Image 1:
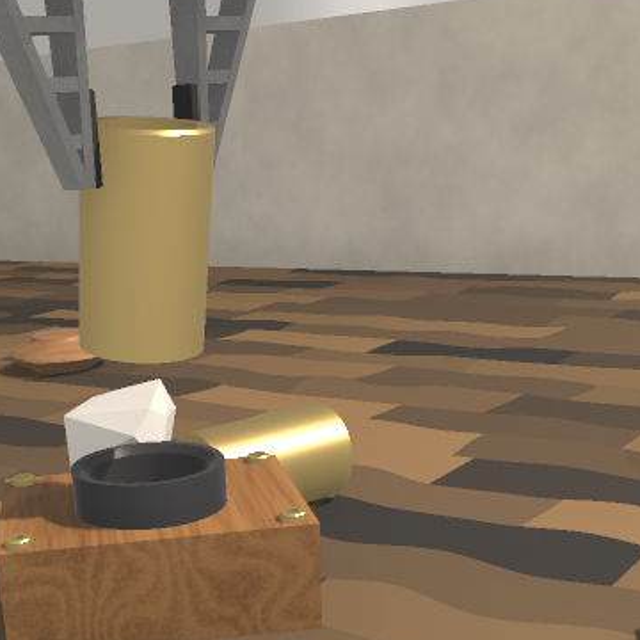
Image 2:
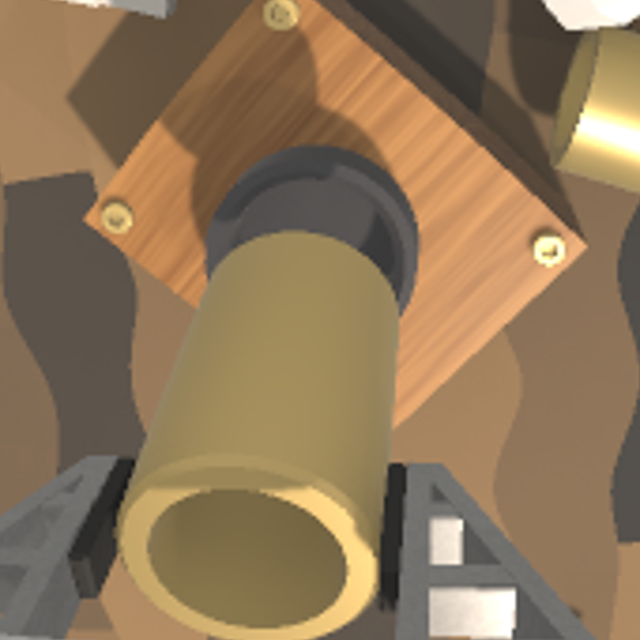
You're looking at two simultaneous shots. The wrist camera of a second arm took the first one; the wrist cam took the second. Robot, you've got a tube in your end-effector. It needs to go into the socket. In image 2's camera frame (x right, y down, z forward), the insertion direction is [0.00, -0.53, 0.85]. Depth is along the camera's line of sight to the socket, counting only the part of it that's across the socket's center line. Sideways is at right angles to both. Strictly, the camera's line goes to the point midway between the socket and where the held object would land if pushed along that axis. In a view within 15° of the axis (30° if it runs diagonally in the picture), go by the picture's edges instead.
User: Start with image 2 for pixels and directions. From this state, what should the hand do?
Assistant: Tilt the tube's back end 3° left and 7° towards the camera, pivoting on its leading end. Shift the tube 1.8 mm left and 2.3 mm away from the camera. Then slide it straight in.
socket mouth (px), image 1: (147, 462)
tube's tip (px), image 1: (141, 345)
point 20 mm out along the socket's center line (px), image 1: (141, 384)
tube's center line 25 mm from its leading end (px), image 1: (144, 240)
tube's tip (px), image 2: (299, 321)
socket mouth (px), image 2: (309, 263)
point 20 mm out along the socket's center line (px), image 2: (292, 307)
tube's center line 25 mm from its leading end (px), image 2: (276, 422)
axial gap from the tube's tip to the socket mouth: 29.0 mm
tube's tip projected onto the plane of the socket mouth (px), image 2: (322, 256)
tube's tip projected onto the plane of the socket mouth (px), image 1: (150, 458)

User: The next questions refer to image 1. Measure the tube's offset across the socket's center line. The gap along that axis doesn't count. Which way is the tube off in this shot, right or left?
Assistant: It's off to the right.

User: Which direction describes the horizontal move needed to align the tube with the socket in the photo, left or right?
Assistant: Left

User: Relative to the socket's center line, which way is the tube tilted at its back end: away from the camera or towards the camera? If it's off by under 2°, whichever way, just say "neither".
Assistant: towards

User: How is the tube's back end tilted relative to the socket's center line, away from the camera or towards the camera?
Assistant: towards

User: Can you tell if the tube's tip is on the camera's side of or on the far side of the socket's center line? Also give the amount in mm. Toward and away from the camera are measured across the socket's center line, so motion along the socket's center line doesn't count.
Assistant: 2.9 mm to the far side

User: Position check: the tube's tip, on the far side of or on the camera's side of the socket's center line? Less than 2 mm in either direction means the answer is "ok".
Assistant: far side
